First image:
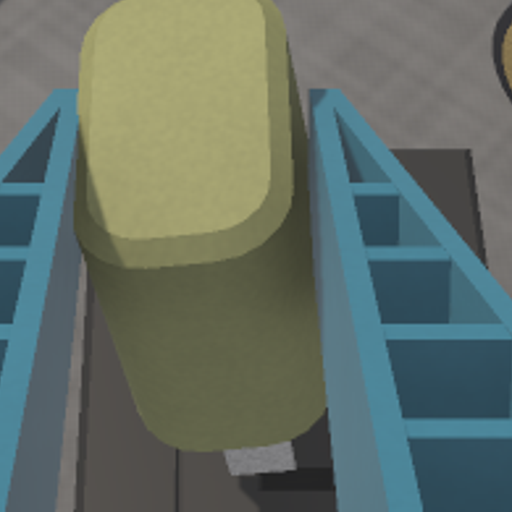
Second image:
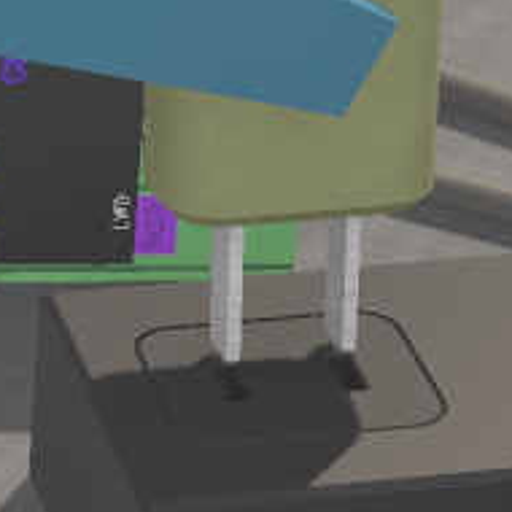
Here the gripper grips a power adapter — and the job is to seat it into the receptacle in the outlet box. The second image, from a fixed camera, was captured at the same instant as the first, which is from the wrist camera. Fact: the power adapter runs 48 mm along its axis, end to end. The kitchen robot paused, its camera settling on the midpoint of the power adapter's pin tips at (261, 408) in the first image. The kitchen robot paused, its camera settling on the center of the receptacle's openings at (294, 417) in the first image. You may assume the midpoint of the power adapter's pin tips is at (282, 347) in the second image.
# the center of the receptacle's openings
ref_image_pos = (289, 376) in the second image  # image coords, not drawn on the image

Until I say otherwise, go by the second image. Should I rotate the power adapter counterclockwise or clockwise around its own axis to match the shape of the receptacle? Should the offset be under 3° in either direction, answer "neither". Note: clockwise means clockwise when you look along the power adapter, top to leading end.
neither
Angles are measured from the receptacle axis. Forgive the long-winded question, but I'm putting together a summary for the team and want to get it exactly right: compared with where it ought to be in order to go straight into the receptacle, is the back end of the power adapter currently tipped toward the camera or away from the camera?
Away
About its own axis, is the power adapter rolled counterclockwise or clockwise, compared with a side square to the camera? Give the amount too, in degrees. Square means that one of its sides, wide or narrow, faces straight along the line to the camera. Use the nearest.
17.7° counterclockwise
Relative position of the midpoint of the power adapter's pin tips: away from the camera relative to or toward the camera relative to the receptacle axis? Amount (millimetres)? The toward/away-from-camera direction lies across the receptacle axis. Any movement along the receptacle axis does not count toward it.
3.2 mm away
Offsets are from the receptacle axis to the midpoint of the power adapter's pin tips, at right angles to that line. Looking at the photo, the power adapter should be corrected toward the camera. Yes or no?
Yes
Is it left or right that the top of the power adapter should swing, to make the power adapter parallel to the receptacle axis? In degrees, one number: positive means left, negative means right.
-3.3
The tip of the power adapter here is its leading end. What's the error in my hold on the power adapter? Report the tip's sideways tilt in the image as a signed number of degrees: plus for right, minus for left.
3.3°
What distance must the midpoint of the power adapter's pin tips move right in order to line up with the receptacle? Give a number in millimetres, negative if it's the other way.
1.0
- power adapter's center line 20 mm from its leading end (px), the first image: (230, 295)
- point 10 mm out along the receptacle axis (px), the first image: (297, 362)
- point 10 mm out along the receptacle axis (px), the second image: (297, 295)
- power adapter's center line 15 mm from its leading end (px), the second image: (286, 214)
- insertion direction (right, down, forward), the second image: [-0.03, 0.84, 0.55]
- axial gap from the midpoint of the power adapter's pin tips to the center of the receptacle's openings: 1.5 mm
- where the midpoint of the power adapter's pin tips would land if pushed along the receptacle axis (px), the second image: (281, 359)
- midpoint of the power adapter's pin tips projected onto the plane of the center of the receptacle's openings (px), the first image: (261, 416)
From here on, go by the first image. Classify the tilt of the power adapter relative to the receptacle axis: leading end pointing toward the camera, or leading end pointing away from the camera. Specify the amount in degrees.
0.9° away
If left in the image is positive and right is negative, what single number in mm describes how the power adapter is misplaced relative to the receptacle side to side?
+3.3 mm
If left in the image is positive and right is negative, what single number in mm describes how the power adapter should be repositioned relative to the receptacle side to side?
-3.3 mm
